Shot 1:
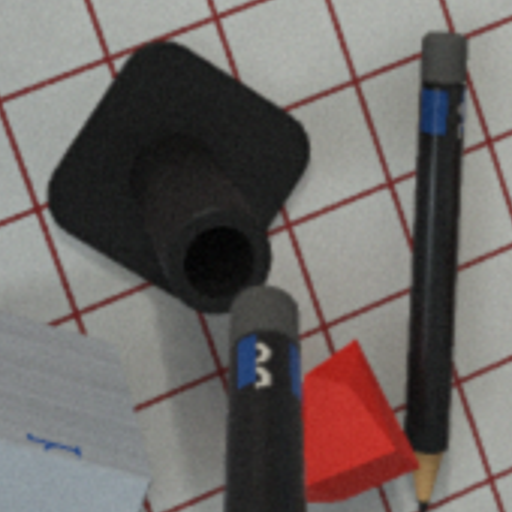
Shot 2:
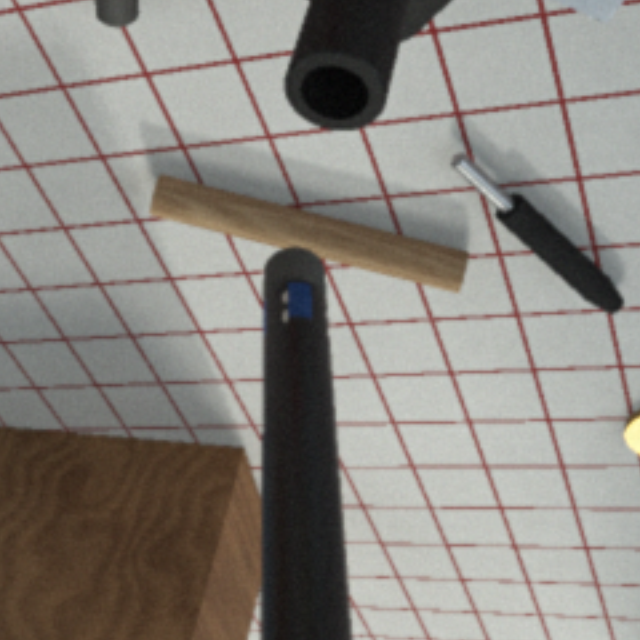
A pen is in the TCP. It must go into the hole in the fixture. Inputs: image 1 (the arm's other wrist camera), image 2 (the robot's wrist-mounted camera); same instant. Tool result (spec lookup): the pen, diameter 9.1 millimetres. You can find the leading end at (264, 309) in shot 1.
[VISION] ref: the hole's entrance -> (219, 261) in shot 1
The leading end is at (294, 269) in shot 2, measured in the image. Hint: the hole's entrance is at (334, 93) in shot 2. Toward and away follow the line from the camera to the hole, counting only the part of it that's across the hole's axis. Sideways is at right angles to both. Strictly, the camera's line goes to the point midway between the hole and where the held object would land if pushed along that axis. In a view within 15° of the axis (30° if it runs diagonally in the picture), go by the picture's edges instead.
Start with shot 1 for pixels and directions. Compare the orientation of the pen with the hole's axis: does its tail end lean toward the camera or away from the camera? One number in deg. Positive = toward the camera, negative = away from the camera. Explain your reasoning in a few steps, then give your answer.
Leading end at (264, 309)
30 mm back along its center line: (264, 484)
If it were straight, that would be at (323, 411)
The difference has a component of 39.2 px away from the camera
At about 8.52 px/mm, that's 39.2 / 8.52 = 4.6 mm
Its tail end leans asin(4.6 / 30) = 9° that way, so its leading end points toward the camera
Answer: -9
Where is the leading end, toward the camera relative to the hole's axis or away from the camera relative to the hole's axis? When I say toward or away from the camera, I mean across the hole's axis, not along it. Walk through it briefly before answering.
Shot 1: leading end at (264, 309), hole at (219, 261)
Shot 2: leading end at (294, 269), hole at (334, 93)
Let g be the gap along the axis, d the offset away from shot 1's camera, and s the offset to the right in shot 1
s ≈ 2.3 mm
In shot 1 it looks 8.1 mm out along the axis: 0.37 g + 0.93 d - 0.01 s = 8.1
In shot 2 it looks 26.4 mm out along the axis: 0.65 g - 0.59 d + 0.47 s = 26.4
Solving: g = 34.4 mm, d = -5.0 mm
Answer: Toward
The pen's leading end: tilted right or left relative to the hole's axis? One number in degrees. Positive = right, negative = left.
19
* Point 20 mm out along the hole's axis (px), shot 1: (245, 309)
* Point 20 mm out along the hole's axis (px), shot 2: (311, 176)
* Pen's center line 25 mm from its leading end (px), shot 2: (297, 372)
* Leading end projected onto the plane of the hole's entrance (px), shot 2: (335, 118)
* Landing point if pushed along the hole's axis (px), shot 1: (217, 227)
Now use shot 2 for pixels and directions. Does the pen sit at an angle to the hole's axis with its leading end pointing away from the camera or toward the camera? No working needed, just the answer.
Away
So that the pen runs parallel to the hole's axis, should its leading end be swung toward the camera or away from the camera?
Toward
